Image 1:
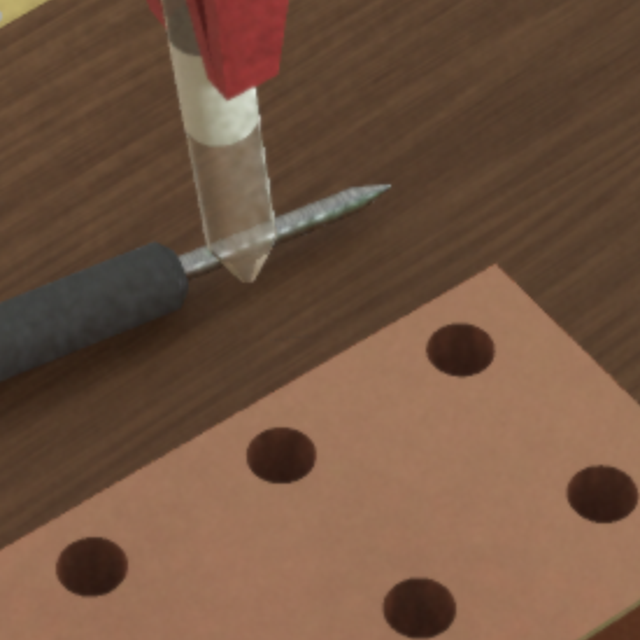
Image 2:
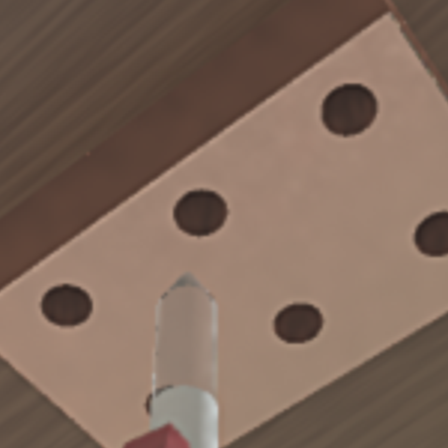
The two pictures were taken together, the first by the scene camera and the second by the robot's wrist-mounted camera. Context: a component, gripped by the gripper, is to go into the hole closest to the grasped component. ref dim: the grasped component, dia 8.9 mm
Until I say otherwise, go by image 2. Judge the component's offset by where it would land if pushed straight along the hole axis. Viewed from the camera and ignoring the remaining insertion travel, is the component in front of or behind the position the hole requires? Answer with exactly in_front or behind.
in_front

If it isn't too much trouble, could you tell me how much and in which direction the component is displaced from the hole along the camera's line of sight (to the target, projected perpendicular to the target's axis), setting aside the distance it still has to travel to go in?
6.6 mm toward the camera

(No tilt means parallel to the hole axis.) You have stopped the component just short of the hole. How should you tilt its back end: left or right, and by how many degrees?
Right, 5°

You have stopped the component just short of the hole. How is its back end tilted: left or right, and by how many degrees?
Left, 5°

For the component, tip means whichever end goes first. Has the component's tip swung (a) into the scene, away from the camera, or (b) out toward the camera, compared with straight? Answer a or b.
b

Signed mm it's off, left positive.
3.4 mm

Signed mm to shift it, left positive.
-3.4 mm

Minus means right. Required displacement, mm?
-3.4 mm
